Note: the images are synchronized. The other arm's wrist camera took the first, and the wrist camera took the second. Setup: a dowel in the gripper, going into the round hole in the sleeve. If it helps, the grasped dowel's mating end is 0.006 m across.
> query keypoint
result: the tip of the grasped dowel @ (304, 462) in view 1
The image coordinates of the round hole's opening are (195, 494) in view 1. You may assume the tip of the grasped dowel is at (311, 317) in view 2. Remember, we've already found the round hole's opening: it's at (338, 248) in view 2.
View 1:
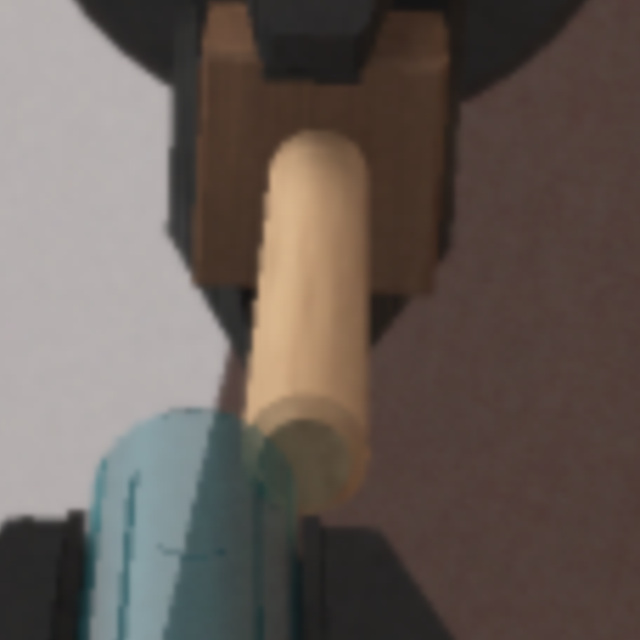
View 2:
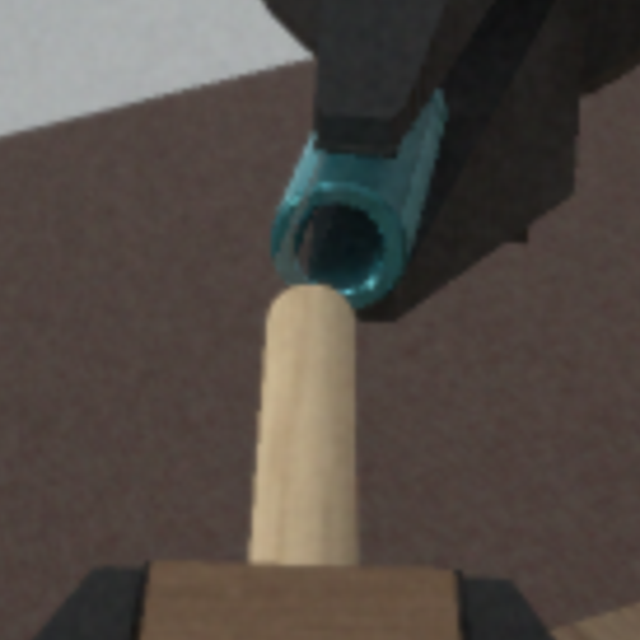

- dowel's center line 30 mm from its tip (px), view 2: (302, 569)
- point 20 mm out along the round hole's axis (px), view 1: (202, 282)
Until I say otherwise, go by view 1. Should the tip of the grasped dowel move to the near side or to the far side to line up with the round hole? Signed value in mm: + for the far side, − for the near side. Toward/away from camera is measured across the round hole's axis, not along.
1.4
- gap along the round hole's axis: 0.5 mm
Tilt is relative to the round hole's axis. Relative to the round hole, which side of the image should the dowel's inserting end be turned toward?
Right
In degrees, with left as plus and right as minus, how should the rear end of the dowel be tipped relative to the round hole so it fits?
+2°
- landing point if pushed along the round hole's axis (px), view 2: (312, 315)
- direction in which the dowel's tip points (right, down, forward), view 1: [-0.03, 0.20, -0.98]
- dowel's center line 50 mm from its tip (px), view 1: (321, 128)
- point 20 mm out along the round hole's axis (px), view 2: (292, 379)
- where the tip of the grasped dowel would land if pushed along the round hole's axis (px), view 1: (304, 467)
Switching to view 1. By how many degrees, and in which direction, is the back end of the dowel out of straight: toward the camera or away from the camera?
8°, away from the camera
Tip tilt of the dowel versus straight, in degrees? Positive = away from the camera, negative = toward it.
-8°
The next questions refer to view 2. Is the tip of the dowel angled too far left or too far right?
Too far left
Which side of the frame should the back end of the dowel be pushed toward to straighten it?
Left
